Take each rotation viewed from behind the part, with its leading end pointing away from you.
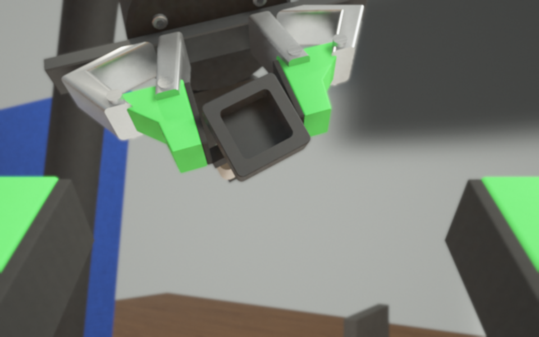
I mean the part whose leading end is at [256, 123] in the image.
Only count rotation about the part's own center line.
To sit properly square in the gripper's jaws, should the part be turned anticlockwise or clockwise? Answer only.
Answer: Anticlockwise

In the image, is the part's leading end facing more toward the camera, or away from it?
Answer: Toward
